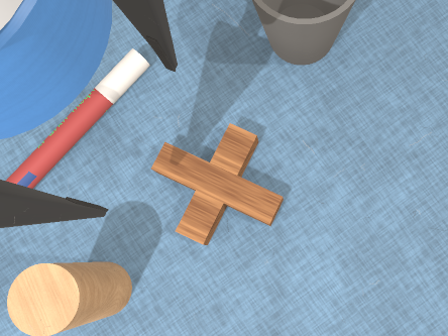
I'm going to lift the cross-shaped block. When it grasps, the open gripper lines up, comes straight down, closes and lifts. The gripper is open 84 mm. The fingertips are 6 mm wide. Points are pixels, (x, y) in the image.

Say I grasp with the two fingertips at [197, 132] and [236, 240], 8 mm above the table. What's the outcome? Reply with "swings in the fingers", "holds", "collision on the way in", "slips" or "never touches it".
holds
